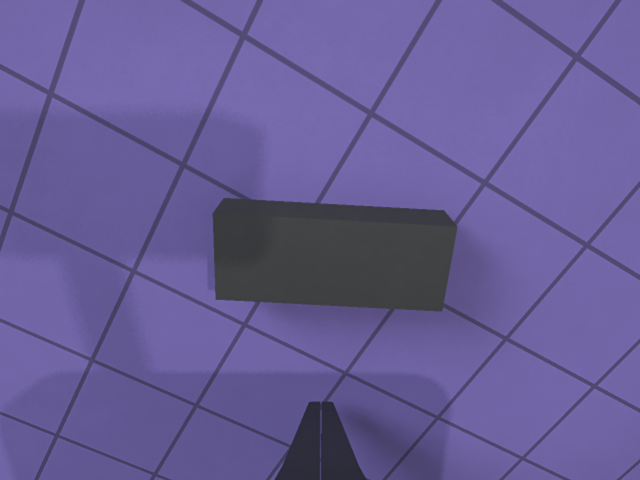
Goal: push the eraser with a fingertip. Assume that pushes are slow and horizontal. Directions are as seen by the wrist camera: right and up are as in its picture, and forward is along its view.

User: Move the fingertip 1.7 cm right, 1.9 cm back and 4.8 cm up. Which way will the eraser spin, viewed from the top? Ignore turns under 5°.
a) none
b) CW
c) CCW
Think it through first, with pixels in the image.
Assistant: The push goes from (321, 405) to (386, 246).
In the image, it goes mostly up.
The center of mass is at (331, 254).
The push's line passes right of the center of mass.
Pushing up, right of the center of mass, turns it counterclockwise.
Answer: c
